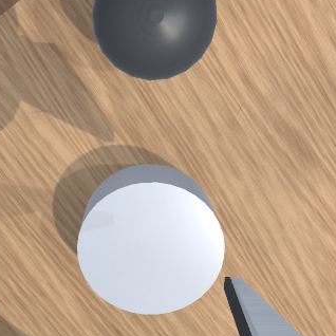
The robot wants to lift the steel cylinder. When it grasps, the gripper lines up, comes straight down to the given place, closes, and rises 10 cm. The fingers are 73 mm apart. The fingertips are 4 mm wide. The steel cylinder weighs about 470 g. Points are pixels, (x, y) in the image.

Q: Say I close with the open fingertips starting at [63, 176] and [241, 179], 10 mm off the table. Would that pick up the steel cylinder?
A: No
